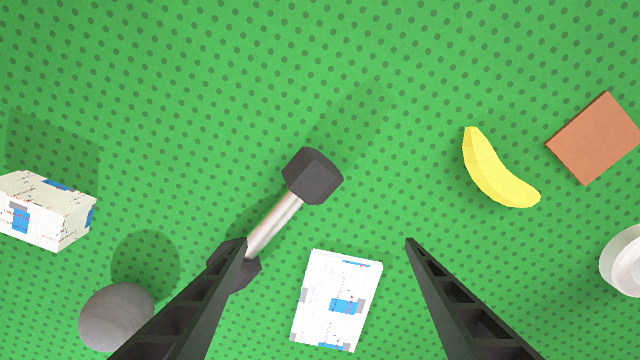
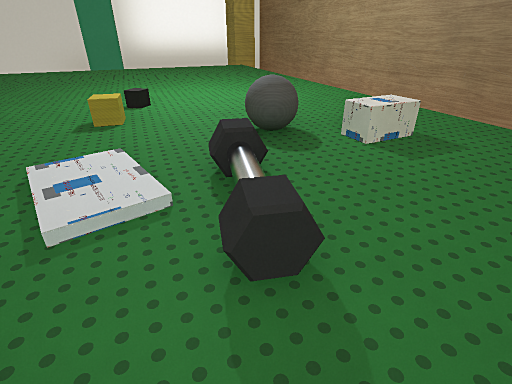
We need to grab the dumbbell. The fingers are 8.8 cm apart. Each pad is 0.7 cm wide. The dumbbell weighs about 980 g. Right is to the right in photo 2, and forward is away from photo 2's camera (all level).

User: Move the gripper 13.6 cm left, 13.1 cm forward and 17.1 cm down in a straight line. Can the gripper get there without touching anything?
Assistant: No
